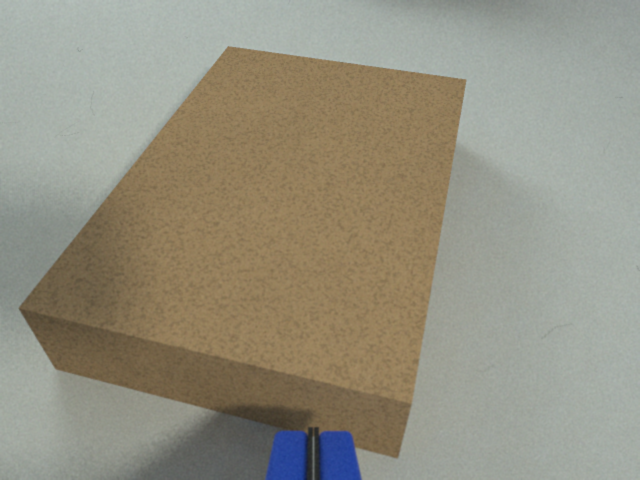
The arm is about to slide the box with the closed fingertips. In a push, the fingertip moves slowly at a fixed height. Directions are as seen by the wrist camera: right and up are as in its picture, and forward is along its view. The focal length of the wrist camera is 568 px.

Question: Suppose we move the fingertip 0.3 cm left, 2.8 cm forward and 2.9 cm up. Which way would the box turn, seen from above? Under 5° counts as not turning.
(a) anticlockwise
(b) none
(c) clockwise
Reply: b
